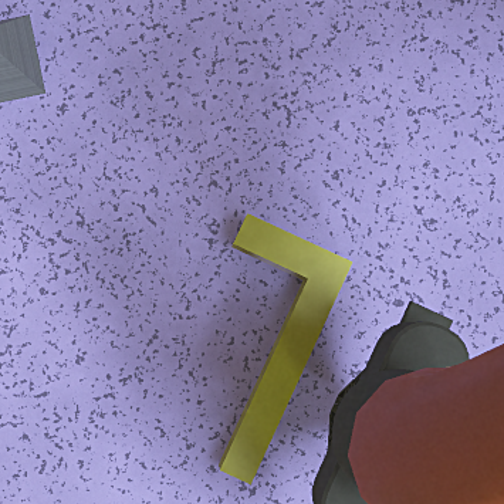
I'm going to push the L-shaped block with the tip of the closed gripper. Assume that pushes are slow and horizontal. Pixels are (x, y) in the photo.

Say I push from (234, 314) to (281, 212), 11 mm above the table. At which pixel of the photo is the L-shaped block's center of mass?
(282, 335)

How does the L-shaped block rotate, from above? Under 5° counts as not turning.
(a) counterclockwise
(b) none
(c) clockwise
c
